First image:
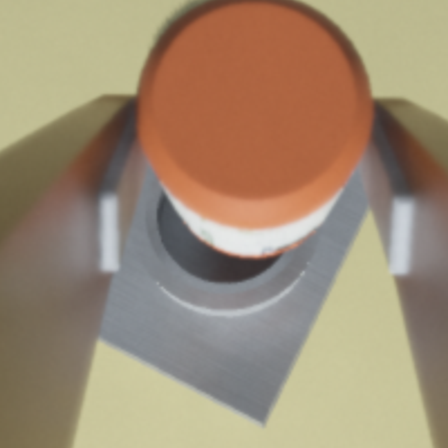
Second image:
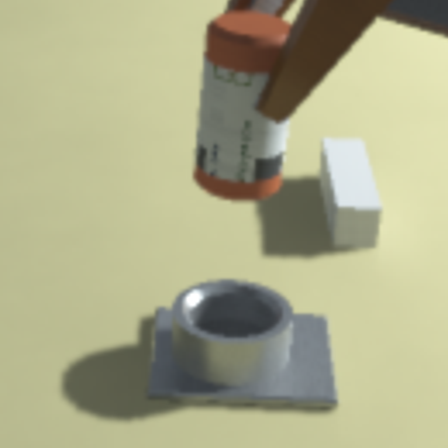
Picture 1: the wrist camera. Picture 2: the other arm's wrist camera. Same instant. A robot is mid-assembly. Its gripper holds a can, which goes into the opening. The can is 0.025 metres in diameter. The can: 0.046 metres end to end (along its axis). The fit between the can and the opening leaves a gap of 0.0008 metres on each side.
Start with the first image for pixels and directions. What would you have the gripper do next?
Swing the can's back end 3° toward the top of the picture, pivoting on its leading end. Move the can 4.9 mm to the left and 1.2 mm toward the top of the picture. Then slide it straight in.
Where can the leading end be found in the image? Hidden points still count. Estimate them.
(253, 174)
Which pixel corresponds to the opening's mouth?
(225, 212)
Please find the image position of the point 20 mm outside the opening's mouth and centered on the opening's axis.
(223, 191)
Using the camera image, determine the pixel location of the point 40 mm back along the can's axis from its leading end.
(254, 113)
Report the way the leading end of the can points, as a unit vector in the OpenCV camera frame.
[-0.01, 0.21, 0.98]
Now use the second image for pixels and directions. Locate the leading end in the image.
(236, 185)
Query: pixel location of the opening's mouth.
(232, 310)
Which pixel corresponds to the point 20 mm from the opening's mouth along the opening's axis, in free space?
(236, 251)
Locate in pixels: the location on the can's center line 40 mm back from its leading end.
(251, 47)
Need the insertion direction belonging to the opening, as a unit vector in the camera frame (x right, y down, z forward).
[-0.04, 0.82, 0.57]
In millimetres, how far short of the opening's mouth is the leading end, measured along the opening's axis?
38.7 mm
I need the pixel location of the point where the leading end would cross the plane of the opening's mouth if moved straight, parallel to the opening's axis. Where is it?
(229, 301)
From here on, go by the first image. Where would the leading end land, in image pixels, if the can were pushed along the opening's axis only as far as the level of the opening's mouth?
(251, 218)
